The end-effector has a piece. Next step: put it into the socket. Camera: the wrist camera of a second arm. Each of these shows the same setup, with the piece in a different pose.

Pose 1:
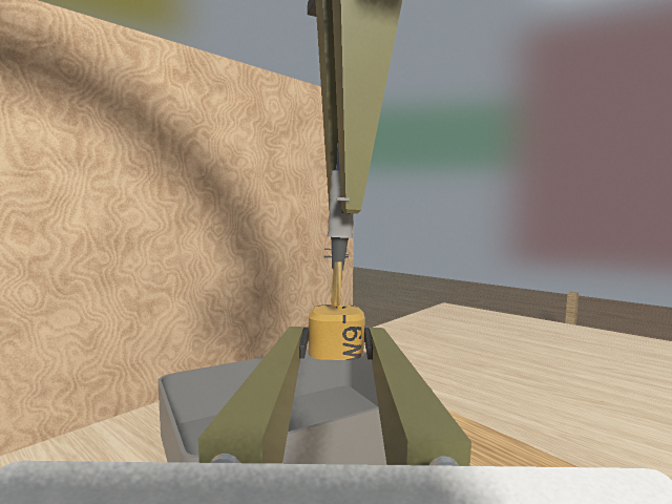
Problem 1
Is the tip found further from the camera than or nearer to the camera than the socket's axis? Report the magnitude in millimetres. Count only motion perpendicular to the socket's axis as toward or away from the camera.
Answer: Nearer, 6 mm
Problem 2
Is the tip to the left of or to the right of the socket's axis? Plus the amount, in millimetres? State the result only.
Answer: Left, 2 mm
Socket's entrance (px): (340, 307)
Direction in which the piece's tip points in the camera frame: [-0.06, 0.99, 0.10]

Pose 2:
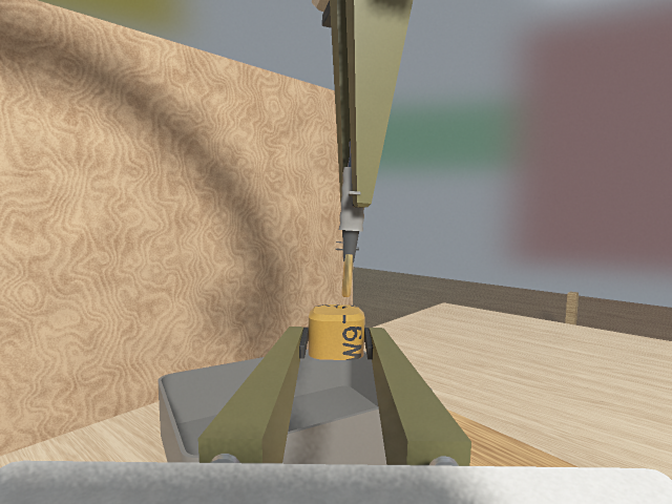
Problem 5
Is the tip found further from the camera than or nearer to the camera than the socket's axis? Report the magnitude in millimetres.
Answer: 0 mm
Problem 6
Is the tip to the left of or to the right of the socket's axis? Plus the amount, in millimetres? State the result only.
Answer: Right, 2 mm
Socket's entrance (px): (340, 307)
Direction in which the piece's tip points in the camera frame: [-0.07, 1.00, 0.07]

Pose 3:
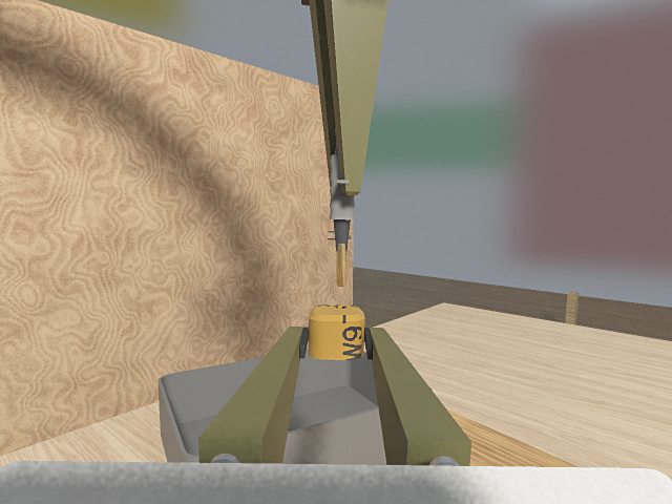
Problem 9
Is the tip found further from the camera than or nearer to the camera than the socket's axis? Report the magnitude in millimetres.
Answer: 0 mm
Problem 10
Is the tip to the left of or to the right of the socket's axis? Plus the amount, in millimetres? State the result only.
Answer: 0 mm
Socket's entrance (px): (340, 307)
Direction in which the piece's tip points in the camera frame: [-0.01, 0.99, 0.12]

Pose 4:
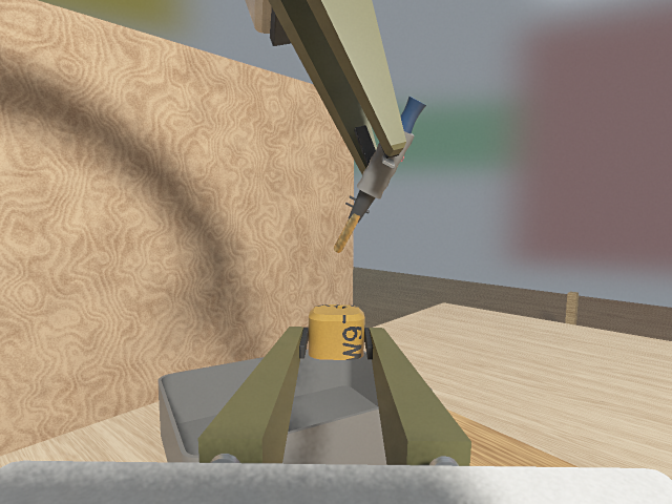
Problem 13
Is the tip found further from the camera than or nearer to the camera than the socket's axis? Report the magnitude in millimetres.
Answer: Nearer, 3 mm
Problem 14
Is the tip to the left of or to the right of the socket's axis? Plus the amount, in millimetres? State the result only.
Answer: Left, 2 mm
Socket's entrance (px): (340, 307)
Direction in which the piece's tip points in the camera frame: [-0.44, 0.80, 0.40]

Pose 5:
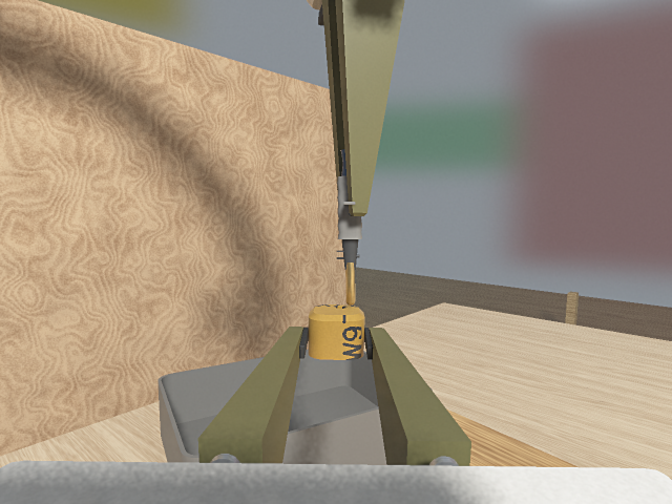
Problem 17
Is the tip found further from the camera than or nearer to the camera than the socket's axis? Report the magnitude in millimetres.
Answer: Further, 1 mm
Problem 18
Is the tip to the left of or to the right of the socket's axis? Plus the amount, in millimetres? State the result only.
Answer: Right, 4 mm
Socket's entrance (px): (340, 307)
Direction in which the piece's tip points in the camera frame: [0.01, 0.99, 0.11]

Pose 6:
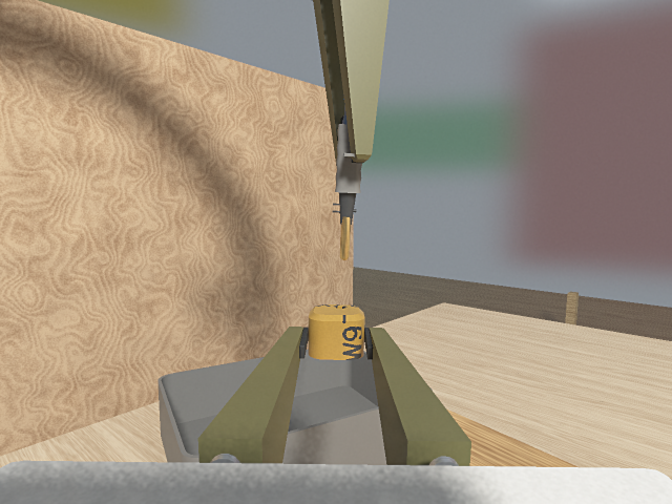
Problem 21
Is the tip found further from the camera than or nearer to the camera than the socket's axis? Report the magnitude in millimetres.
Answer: 0 mm
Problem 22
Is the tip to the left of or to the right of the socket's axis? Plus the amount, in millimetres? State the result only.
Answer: Right, 1 mm
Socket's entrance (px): (340, 307)
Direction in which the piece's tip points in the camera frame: [-0.05, 0.97, 0.26]

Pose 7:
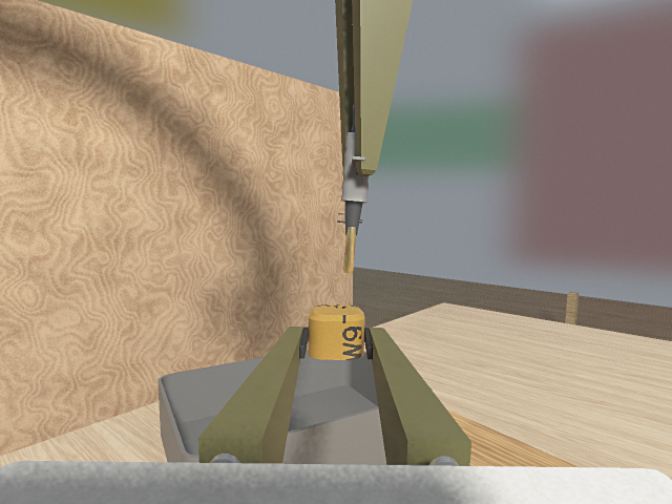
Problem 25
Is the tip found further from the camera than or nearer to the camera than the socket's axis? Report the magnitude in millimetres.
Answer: Nearer, 9 mm
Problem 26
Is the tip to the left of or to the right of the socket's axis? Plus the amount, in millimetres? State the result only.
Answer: Right, 3 mm
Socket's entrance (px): (340, 307)
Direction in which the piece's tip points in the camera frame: [-0.08, 0.99, 0.07]

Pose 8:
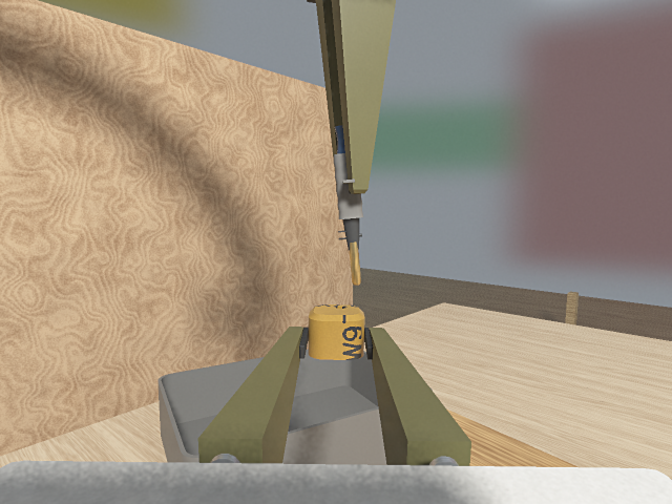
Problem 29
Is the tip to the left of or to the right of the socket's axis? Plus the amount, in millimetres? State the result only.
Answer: Right, 6 mm
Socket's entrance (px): (340, 307)
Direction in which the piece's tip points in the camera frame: [0.09, 0.98, 0.15]
